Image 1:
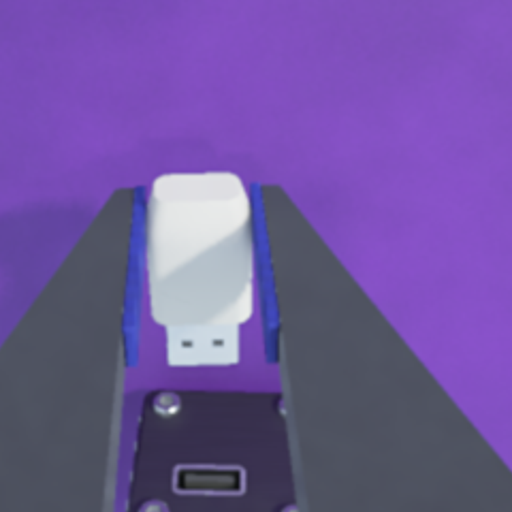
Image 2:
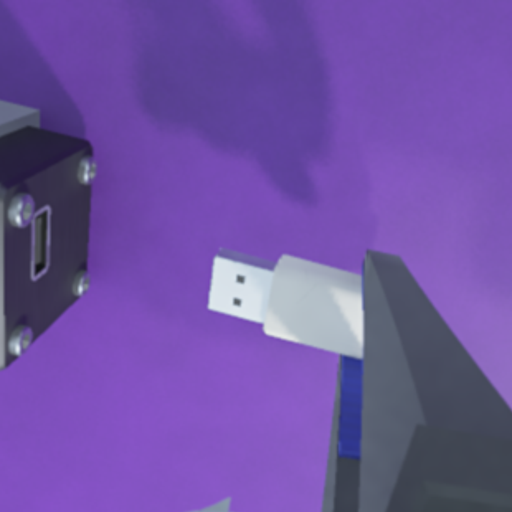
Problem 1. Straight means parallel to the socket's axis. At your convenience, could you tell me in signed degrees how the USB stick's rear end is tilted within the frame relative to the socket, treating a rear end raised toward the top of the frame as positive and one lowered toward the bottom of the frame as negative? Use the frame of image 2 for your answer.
-2°
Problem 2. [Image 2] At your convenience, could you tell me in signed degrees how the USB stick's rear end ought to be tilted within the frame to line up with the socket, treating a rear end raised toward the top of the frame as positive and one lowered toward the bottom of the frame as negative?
+2°
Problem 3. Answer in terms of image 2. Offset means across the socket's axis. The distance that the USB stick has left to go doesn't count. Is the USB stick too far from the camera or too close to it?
Too far from the camera, by 1 mm.
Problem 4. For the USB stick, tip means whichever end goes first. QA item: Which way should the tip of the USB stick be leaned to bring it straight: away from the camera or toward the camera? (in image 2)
The tip should be leaned 3° toward the camera.
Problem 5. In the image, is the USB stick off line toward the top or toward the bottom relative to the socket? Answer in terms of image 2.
Toward the top
